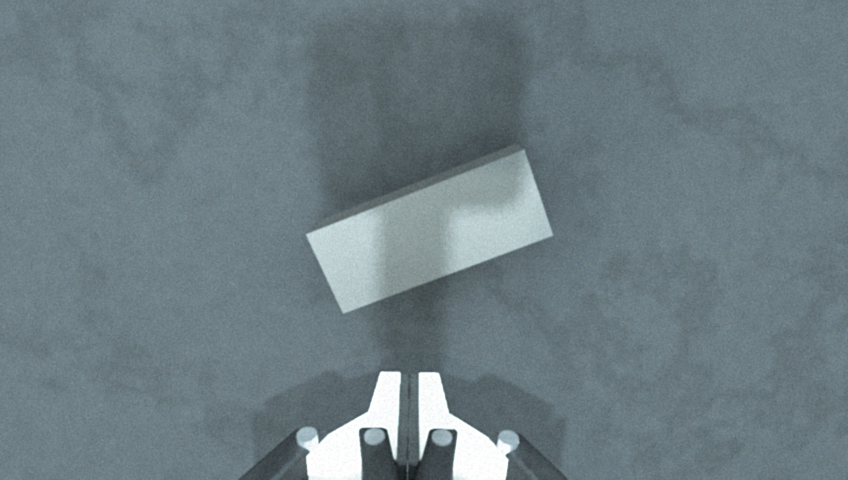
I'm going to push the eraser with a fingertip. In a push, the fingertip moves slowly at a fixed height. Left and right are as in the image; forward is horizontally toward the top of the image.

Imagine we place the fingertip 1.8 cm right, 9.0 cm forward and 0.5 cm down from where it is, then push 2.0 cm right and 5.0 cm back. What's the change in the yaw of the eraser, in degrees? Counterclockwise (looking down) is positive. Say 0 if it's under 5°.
-53
